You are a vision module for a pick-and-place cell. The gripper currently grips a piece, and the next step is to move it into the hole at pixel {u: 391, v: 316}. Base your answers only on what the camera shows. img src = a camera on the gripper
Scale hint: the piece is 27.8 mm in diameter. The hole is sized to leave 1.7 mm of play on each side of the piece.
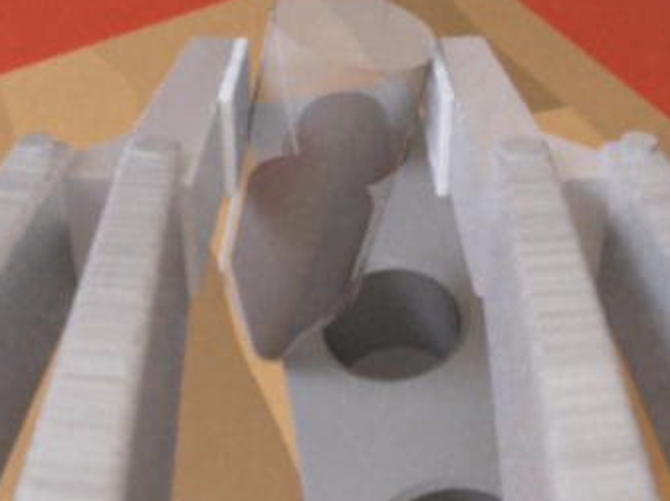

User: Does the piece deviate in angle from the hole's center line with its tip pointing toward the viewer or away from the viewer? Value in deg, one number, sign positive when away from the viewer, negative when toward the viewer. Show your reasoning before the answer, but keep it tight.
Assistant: If it were straight, the piece would be seen about 35° from end-on
It's seen about 42° from end-on
Its top leans 42 - 35 = 7° away from the viewer, so its tip points toward the viewer
So: -7
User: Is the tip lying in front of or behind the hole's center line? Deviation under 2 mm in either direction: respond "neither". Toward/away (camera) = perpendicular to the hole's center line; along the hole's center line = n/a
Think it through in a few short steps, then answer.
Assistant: Tip at x=267, y=352, hole at x=391, y=316
Gap along the axis ≈ 3.4 mm
Pushed straight in, it lands at x=269, y=360
Its miss has a component of 23.9 px toward the viewer
Scale that way ≈ 3.66 px/mm
Offset = 23.9 / 3.66 = 6.5 mm
So: In front
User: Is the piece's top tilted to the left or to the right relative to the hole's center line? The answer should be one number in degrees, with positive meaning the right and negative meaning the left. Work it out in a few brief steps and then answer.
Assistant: Tip at x=267, y=352
50 mm back along its center line: x=316, y=171
If it were straight, that would be at x=225, y=193
The difference has a component of 92.6 px to the right
At about 5.67 px/mm, that's 92.6 / 5.67 = 16.3 mm
Its top leans asin(16.3 / 50) = 19° that way, so its tip points to the left
So: 19
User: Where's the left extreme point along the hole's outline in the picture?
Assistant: x=321, y=328
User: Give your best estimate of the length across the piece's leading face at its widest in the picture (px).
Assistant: 33 px
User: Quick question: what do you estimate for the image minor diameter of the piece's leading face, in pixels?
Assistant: 23 px
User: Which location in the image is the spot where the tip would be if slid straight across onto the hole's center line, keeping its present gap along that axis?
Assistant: x=390, y=307
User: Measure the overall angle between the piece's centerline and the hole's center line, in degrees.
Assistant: 20°
